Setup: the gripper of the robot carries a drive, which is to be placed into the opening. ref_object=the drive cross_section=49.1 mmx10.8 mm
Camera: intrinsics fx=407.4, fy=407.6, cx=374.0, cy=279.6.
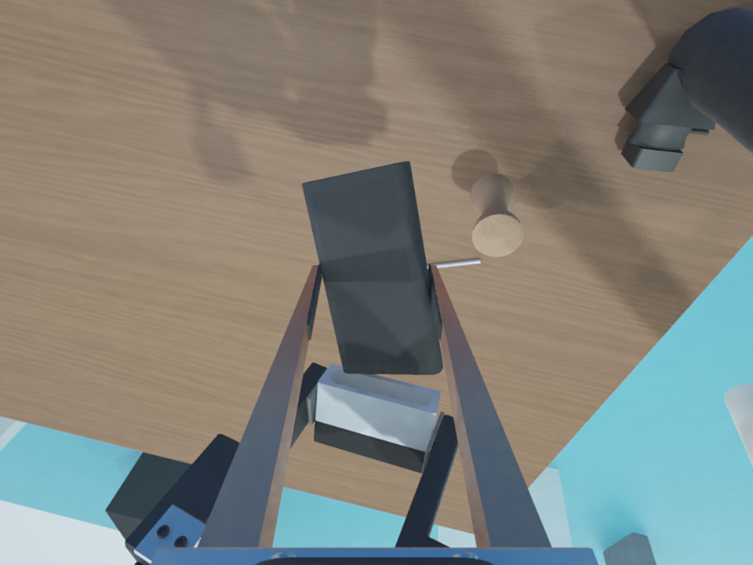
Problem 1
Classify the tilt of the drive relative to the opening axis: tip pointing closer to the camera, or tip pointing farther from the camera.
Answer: closer
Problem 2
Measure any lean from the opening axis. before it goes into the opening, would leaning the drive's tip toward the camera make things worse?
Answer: yes
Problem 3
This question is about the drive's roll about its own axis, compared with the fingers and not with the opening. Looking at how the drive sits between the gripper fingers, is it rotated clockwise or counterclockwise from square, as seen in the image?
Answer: Clockwise
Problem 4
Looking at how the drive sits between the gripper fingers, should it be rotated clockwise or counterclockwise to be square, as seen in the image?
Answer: Counterclockwise
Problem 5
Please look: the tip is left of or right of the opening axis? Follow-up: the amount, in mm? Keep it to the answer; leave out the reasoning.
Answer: right, 4 mm
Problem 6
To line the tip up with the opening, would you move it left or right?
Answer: left
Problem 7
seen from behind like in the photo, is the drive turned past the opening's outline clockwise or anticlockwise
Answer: clockwise
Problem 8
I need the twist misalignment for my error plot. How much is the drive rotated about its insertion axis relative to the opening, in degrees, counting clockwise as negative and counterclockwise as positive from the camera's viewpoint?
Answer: -7°
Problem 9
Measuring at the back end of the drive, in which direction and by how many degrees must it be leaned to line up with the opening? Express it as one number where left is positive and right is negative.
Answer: -18°
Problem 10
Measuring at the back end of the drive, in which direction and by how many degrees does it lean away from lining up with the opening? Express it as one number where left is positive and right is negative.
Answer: +18°
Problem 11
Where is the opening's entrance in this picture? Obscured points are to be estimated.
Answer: x=379, y=386
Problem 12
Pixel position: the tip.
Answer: x=391, y=369
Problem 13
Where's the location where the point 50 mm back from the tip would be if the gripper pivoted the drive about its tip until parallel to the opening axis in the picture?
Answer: x=406, y=268
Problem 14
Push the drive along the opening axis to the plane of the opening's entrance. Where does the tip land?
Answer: x=389, y=386
